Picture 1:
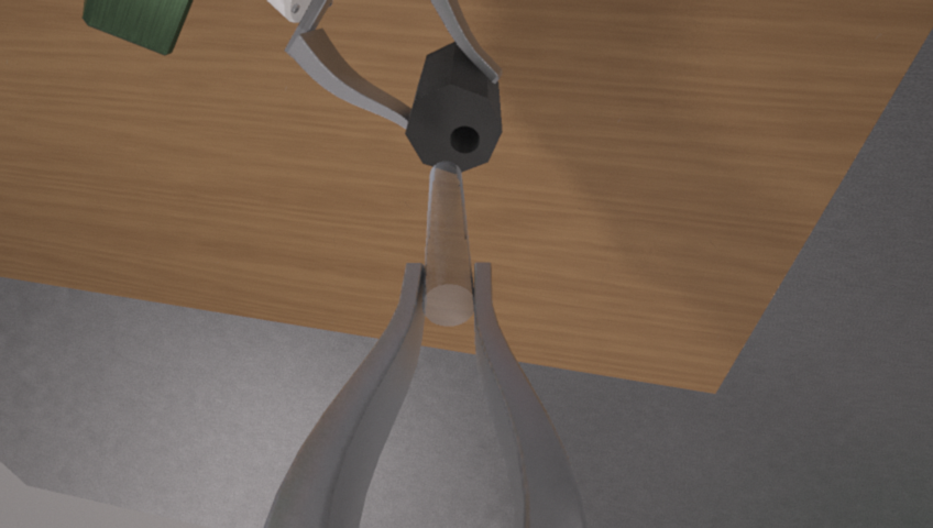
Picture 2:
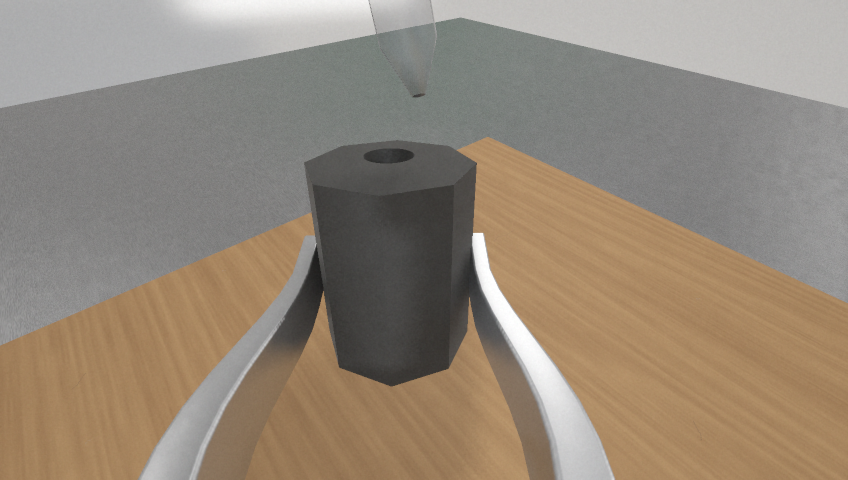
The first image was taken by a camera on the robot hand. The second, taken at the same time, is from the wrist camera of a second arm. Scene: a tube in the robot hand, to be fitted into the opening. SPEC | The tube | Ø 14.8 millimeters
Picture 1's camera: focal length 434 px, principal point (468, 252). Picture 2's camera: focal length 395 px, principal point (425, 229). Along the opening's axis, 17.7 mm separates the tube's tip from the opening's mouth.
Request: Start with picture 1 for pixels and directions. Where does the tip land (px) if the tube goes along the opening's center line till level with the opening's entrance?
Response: (447, 147)
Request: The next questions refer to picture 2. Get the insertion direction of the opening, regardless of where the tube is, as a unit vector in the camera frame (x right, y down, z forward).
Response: [0.00, 0.89, 0.46]
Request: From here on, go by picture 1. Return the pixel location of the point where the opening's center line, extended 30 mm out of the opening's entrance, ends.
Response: (463, 172)
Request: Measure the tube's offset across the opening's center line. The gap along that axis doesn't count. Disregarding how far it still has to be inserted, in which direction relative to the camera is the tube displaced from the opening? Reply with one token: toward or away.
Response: away
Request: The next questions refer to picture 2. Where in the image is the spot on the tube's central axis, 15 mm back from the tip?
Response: (406, 35)
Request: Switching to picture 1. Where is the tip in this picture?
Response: (445, 166)
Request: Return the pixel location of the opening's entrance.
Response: (464, 140)
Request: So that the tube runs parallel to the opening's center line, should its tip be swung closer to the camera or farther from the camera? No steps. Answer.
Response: Closer
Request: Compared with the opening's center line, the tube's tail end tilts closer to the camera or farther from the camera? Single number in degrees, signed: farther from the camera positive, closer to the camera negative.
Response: -11
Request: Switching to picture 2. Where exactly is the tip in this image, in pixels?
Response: (419, 95)
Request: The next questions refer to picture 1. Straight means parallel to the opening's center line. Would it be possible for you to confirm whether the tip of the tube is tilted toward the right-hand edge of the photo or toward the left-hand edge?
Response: It is tilted toward the left-hand edge.
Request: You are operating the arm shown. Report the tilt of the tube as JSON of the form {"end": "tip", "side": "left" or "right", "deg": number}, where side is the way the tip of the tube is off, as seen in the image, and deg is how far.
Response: {"end": "tip", "side": "left", "deg": 3}
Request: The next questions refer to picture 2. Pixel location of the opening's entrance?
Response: (388, 155)
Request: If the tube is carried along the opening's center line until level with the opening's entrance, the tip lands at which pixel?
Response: (419, 158)
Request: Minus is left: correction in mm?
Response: -9 mm
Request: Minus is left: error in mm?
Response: 9 mm
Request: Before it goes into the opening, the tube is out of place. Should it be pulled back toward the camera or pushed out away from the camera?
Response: Pushed out
